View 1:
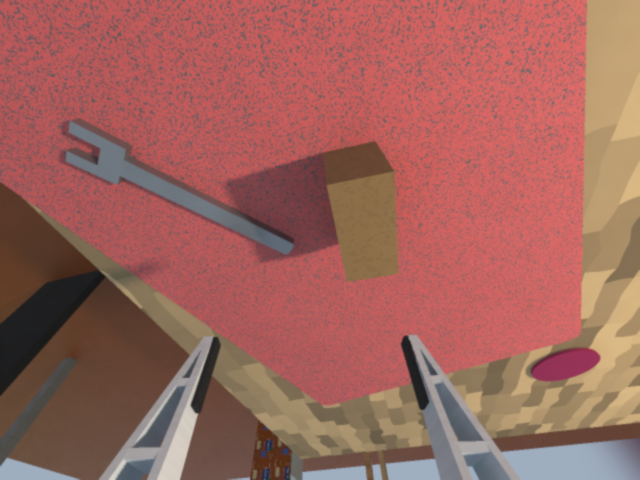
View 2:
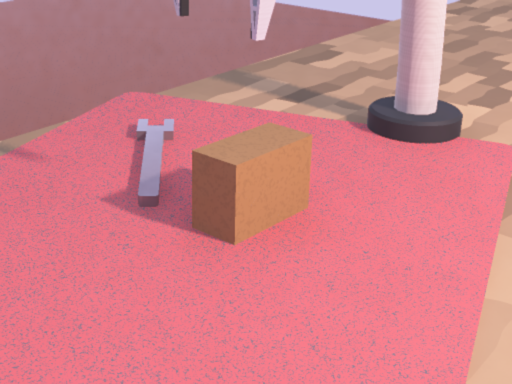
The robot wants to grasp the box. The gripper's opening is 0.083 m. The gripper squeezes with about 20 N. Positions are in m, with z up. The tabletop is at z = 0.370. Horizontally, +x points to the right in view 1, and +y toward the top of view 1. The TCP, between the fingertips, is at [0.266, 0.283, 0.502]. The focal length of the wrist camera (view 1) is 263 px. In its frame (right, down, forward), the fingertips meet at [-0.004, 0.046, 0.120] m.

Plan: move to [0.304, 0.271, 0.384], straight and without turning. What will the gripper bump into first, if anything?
Nothing

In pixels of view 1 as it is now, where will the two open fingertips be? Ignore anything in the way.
[308, 221] and [406, 222]

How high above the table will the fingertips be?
0.014 m

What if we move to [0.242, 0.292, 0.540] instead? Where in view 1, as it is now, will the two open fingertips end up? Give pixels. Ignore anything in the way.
[104, 435] and [365, 430]

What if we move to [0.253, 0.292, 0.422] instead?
[231, 226] and [353, 227]

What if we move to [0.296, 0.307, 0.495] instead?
[284, 293] and [478, 292]

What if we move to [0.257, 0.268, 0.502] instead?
[208, 358] and [377, 357]

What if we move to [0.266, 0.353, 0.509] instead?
[152, 219] and [455, 221]

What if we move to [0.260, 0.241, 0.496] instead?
[228, 375] and [374, 373]

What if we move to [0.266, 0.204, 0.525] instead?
[240, 457] and [386, 454]

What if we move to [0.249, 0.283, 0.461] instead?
[209, 277] and [353, 277]
